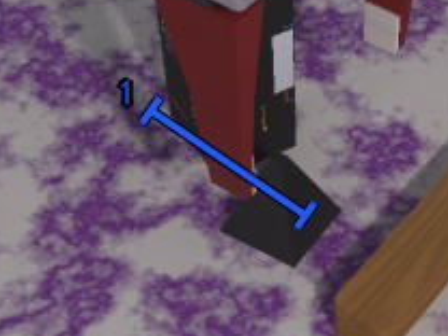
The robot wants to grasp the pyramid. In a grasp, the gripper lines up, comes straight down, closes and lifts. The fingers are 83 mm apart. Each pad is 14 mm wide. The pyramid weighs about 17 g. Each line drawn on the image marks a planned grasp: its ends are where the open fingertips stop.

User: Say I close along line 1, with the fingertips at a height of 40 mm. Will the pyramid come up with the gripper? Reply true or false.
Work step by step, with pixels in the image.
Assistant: Open fingertips: (150, 110) and (305, 215)
Way in: clear.
Between the pads: nothing. They close 18 mm short of it.
Answer: false
